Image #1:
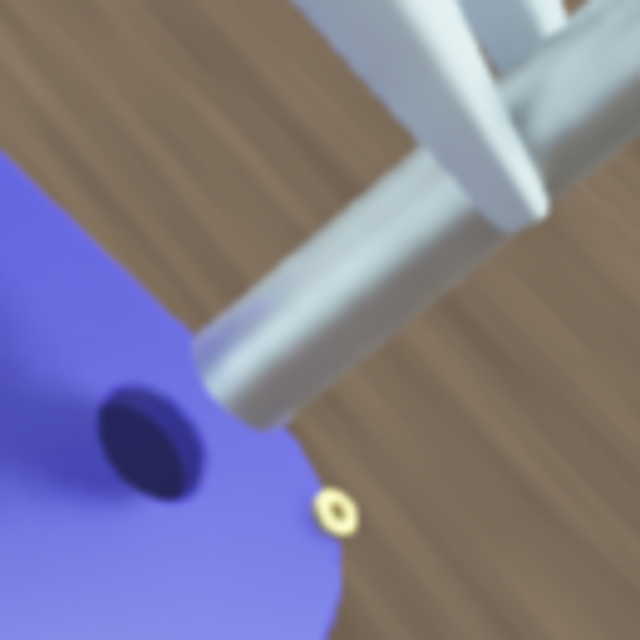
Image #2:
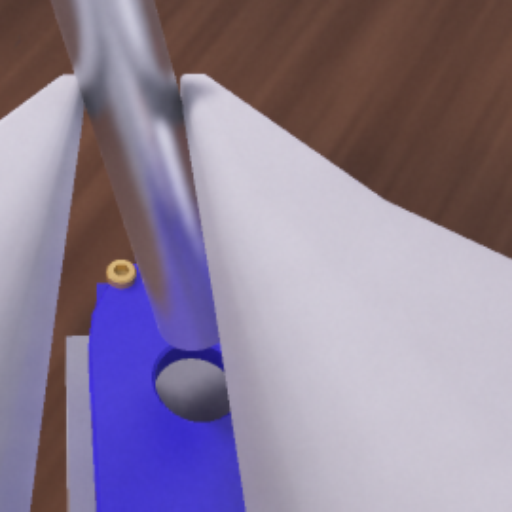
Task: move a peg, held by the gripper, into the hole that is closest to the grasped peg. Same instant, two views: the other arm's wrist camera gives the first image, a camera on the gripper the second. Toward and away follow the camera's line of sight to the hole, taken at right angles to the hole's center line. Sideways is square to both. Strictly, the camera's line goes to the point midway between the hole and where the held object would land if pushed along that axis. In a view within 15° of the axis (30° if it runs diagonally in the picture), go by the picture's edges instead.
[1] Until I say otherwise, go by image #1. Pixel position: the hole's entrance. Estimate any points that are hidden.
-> (153, 442)
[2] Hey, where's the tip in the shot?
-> (235, 383)
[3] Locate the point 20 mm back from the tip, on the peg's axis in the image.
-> (409, 239)
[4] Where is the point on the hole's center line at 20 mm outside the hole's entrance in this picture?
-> (292, 330)
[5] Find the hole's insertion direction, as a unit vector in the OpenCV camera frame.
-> [-0.61, 0.43, 0.67]
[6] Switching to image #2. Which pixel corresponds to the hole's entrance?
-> (197, 378)
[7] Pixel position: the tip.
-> (196, 314)
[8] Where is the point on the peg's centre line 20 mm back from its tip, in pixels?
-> (160, 191)
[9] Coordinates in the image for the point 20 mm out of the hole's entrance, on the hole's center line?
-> (209, 263)
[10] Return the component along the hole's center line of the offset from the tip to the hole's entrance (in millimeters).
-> 10.9
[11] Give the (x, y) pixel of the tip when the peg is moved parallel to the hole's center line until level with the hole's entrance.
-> (190, 374)
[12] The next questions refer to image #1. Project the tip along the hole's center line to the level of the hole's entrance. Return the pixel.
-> (162, 442)
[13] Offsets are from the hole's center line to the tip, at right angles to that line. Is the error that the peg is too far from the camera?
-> Yes
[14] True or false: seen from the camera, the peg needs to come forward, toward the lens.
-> True
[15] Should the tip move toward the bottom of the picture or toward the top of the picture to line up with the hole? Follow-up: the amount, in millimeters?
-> 0.5 mm up
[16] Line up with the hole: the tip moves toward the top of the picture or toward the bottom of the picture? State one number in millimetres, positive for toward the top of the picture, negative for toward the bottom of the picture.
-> 0.5
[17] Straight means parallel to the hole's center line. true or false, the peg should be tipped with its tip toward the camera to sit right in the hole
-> false
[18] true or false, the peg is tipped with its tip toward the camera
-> true
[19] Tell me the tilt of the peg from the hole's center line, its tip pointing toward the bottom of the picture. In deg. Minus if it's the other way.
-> 1
